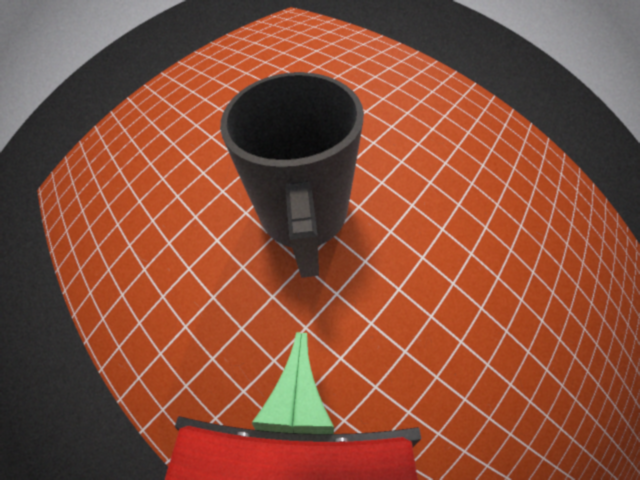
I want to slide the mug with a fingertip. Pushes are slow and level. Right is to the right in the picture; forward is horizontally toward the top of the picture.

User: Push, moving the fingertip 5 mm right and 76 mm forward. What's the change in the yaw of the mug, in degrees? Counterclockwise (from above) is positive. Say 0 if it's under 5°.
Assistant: 7
